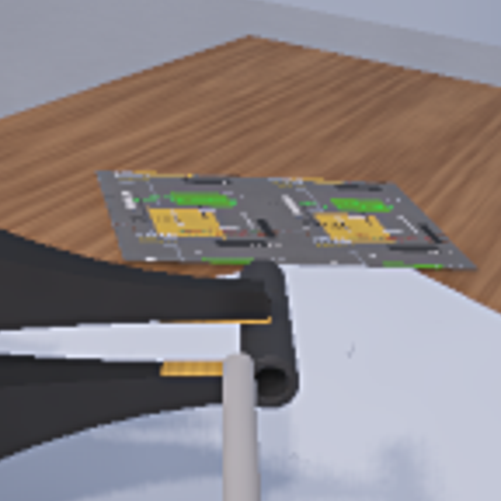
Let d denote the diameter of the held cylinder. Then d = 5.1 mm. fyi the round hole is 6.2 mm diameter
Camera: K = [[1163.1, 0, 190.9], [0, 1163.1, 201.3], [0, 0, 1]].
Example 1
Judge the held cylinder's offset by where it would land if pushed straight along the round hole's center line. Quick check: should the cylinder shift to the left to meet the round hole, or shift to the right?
It should shift to the right.

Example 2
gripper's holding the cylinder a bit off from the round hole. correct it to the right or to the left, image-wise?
to the right

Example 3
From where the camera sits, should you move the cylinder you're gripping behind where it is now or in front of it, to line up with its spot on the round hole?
Behind

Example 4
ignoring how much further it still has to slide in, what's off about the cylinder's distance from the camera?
it's too close

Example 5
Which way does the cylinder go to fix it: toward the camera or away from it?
Away from the camera, 9 mm.
